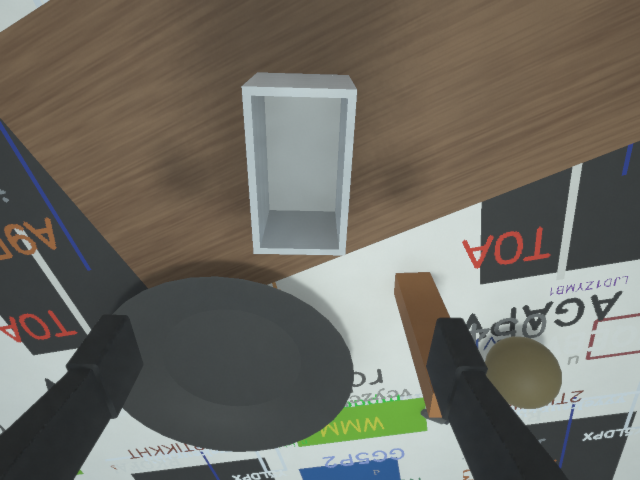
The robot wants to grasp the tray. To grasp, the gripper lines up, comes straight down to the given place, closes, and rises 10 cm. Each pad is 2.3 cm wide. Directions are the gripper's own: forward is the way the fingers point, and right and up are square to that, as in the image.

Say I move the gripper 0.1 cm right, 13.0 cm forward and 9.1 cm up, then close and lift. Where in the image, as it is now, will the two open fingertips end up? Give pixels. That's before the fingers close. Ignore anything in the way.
(199, 38) and (396, 42)

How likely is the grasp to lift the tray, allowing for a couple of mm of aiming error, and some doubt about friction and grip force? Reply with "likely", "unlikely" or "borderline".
unlikely
